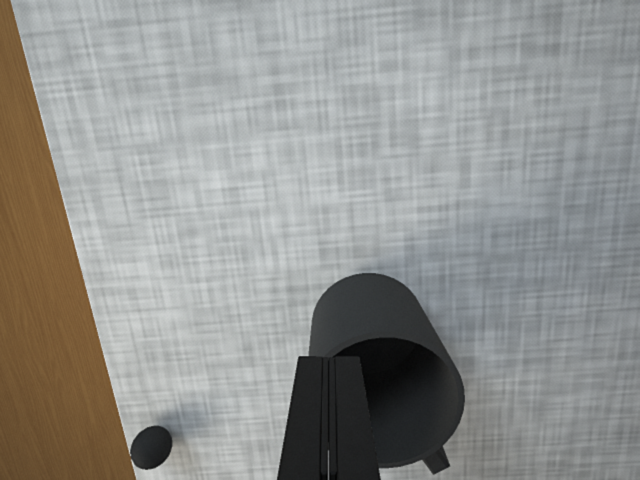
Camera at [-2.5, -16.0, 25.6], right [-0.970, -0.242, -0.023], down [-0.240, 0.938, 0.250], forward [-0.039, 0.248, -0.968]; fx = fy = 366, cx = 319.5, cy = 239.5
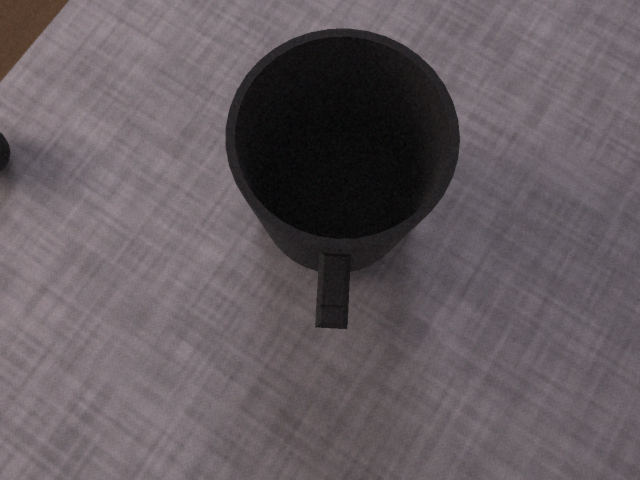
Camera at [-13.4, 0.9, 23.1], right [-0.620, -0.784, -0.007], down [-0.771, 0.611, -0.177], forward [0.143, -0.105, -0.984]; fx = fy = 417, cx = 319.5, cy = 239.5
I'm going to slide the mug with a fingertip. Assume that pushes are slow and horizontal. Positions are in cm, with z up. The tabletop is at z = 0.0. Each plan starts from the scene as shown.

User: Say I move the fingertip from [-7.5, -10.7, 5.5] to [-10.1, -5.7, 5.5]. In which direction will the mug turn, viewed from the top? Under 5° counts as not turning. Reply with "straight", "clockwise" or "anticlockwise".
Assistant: clockwise

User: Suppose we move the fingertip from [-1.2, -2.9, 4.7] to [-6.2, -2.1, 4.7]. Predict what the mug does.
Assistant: It slides, and turns counterclockwise by about 15° (seen from above).
